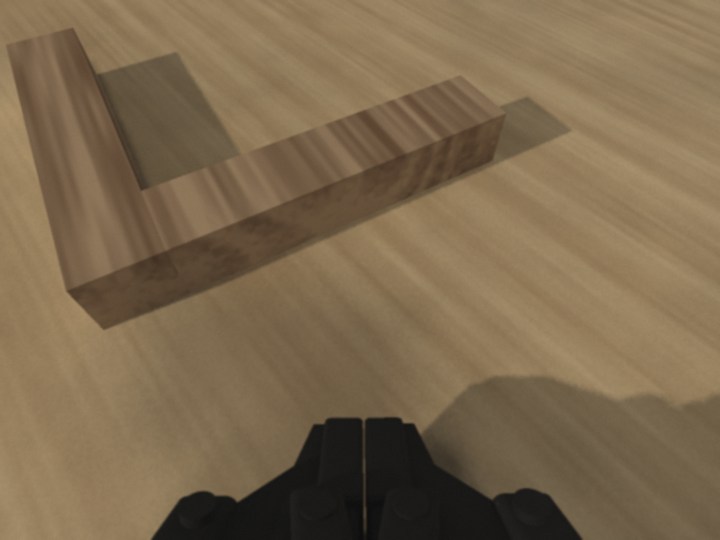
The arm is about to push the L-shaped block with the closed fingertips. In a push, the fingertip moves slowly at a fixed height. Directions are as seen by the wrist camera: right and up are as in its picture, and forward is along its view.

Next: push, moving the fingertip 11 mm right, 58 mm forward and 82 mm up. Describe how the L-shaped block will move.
It slides, and turns counterclockwise by about 20° (seen from above).

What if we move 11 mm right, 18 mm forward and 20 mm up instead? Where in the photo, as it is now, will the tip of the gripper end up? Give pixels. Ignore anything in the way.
(417, 337)
